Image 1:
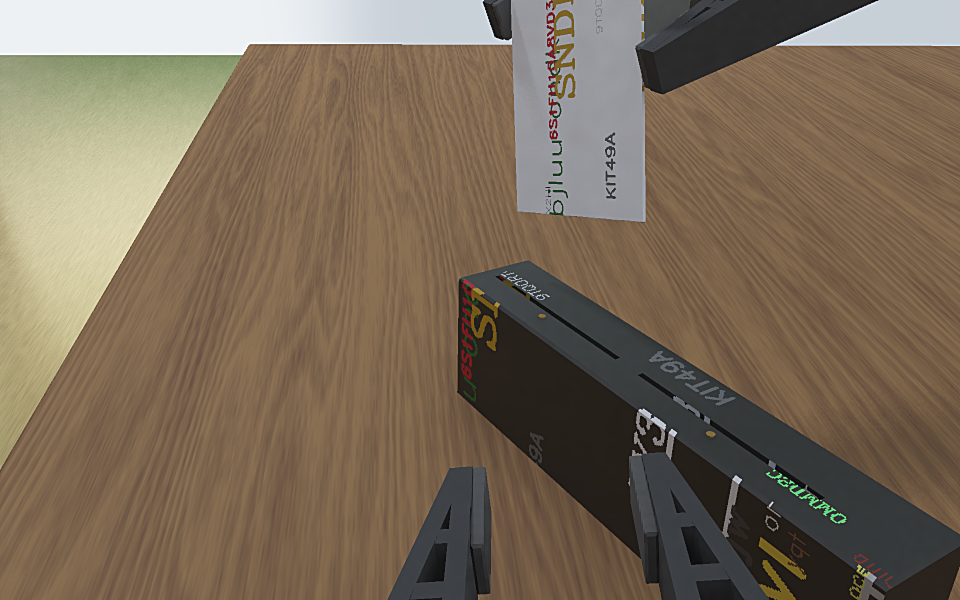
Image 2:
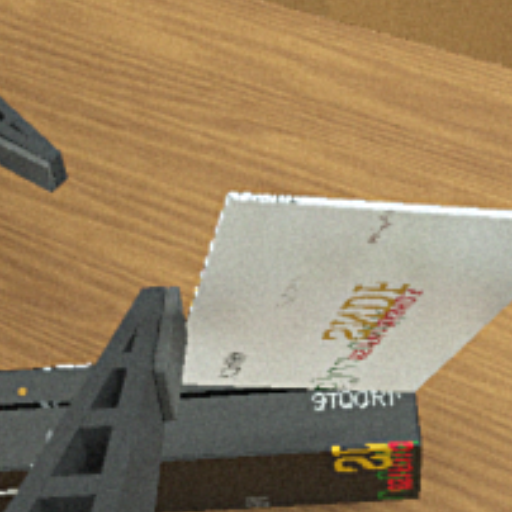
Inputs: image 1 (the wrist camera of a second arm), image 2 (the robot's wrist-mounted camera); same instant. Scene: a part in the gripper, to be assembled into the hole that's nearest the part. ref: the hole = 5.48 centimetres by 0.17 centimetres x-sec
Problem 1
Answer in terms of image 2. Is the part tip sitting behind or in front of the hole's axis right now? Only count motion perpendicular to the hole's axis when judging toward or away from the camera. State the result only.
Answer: In front
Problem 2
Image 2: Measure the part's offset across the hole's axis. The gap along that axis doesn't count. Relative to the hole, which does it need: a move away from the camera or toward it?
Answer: away
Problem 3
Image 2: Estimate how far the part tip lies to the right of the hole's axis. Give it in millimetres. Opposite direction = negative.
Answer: 3.3
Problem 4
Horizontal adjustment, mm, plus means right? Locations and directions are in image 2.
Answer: -3.3 mm
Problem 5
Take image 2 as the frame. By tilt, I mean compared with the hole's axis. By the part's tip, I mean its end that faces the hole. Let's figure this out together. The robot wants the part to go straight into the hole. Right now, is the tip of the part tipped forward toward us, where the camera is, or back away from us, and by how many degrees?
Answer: Back away from us, 9 degrees.
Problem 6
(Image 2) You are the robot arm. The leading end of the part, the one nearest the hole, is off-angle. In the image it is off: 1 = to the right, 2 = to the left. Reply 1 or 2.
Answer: 2
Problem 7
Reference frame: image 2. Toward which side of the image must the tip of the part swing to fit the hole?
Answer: Right
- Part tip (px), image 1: [575, 216]
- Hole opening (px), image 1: [552, 313]
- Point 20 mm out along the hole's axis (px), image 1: [557, 247]
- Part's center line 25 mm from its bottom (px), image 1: [573, 122]
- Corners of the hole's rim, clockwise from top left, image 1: [496, 277], [500, 276], [618, 356], [613, 358]
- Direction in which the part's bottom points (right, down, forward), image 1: [0.04, 0.98, 0.18]
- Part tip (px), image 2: [292, 386]
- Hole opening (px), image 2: [278, 389]
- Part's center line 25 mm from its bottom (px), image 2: [319, 348]
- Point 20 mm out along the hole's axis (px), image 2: [269, 354]
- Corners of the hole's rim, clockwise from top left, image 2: [168, 393], [389, 378], [390, 385], [168, 400]
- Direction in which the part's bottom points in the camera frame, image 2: [-0.18, 0.53, 0.83]
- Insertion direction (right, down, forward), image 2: [0.11, 0.62, 0.78]
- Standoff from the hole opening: 24.9 mm
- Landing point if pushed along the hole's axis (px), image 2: [301, 428]
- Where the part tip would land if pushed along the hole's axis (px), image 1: [569, 298]
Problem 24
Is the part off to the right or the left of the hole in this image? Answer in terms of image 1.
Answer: The right
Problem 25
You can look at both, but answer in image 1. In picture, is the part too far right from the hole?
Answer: Yes
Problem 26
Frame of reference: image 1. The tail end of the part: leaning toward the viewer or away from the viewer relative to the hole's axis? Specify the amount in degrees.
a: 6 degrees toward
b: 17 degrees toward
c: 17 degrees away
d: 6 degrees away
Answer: c
